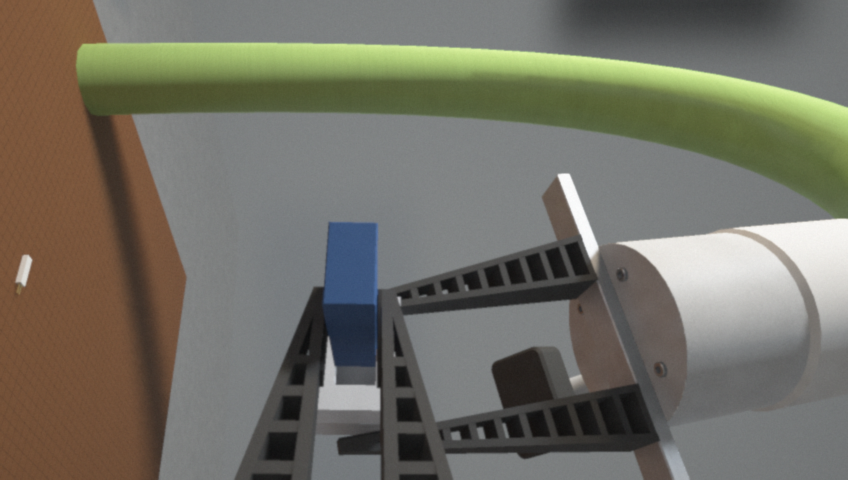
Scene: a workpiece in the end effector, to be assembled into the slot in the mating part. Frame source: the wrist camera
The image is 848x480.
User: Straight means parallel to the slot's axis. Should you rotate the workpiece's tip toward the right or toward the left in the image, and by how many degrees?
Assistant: Toward the left, 2.2°
